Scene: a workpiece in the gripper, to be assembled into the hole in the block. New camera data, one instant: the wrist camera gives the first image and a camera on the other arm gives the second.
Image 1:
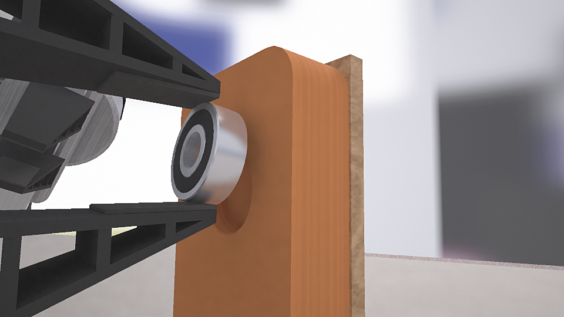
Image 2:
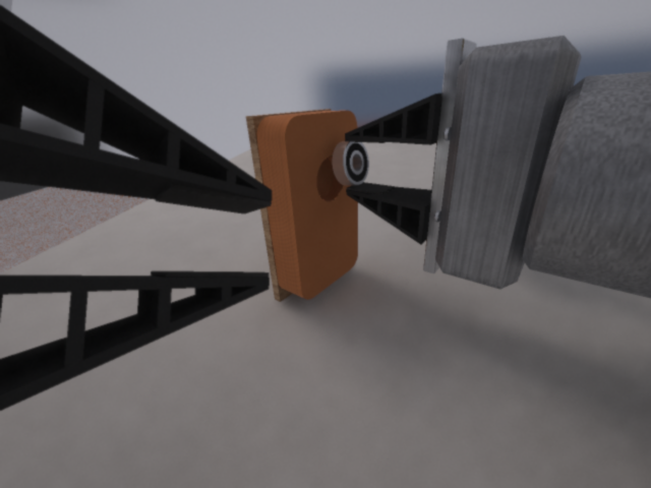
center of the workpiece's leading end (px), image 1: x=219, y=157
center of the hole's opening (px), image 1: x=225, y=188
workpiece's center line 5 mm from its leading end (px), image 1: x=201, y=152
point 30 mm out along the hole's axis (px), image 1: x=102, y=188
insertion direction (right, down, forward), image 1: [0.76, 0.06, 0.64]
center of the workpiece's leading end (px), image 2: x=346, y=163
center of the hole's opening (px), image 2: x=331, y=179
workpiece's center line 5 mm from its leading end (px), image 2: x=353, y=162
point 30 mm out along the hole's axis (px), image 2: x=378, y=185
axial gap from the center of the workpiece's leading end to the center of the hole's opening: 5.7 mm
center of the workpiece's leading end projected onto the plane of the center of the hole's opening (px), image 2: x=337, y=162
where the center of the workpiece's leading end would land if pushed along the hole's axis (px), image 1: x=239, y=158
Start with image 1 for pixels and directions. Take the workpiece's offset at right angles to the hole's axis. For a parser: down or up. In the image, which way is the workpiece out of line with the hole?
up
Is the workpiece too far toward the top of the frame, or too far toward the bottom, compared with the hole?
Too far toward the top
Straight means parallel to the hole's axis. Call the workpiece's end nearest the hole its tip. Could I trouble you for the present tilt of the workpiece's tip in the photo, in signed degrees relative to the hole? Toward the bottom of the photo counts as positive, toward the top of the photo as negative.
+9°
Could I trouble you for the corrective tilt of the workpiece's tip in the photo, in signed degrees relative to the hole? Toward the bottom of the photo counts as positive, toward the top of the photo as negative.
-9°
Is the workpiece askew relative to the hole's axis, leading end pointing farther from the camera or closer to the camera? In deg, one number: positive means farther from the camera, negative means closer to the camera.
-1
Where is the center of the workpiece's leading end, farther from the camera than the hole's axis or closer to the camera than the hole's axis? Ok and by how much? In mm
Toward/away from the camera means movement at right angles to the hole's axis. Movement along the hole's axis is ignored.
6.2 mm closer
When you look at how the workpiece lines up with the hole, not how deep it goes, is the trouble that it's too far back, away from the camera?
No
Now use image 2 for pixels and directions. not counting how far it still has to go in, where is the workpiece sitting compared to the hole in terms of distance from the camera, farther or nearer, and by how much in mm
farther, 4.2 mm
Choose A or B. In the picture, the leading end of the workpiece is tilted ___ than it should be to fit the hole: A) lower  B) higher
A
